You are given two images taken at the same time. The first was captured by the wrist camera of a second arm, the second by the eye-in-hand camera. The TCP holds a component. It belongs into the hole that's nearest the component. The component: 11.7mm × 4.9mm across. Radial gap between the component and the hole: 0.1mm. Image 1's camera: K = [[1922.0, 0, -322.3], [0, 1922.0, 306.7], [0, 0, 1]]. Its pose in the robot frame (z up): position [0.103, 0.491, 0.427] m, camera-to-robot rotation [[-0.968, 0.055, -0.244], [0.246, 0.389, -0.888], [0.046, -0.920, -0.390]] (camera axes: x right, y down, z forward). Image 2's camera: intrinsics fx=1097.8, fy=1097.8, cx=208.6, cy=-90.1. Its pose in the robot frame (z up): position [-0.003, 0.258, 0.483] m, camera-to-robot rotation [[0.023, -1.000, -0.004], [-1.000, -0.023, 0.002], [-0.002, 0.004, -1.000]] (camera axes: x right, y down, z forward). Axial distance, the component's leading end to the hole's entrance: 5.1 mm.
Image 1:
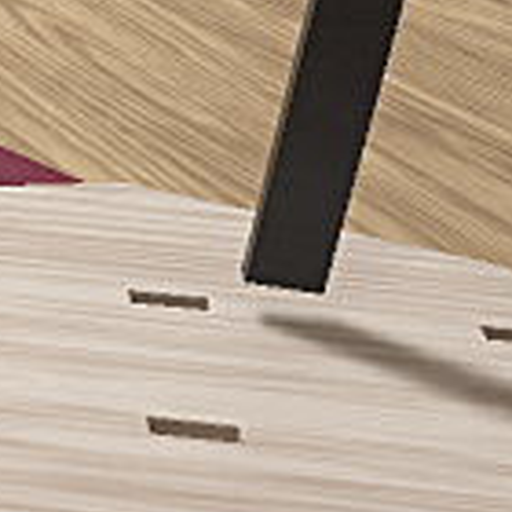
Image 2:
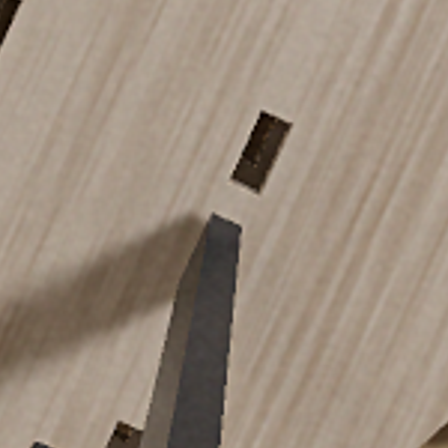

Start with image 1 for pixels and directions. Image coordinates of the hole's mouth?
(170, 300)

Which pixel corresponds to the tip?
(282, 282)

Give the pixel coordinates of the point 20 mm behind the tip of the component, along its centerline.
(314, 157)

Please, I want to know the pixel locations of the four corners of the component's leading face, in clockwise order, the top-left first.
(240, 269), (319, 281), (323, 295), (244, 282)

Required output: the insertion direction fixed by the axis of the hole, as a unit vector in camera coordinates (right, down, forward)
[-0.05, 0.92, 0.39]

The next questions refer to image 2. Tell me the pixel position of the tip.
(210, 254)

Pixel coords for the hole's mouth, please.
(260, 153)

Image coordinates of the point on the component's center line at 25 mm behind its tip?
(197, 326)

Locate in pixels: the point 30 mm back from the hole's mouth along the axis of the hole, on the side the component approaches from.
(271, 207)

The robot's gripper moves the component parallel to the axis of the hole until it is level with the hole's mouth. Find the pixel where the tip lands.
(210, 243)

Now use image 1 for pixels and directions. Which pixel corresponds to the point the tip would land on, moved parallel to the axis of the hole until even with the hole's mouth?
(276, 313)

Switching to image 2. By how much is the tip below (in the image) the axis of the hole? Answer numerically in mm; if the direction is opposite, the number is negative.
13.7

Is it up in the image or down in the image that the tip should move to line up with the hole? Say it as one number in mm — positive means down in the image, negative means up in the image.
-13.7

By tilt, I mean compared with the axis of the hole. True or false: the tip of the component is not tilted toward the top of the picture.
False

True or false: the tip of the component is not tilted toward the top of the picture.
False

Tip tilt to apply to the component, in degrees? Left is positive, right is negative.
+4°

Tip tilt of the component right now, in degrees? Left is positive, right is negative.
-4°

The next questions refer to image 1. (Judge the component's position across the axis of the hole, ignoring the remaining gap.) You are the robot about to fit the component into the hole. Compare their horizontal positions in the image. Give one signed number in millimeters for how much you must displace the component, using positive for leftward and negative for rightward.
+15.6 mm

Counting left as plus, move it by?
15.6 mm
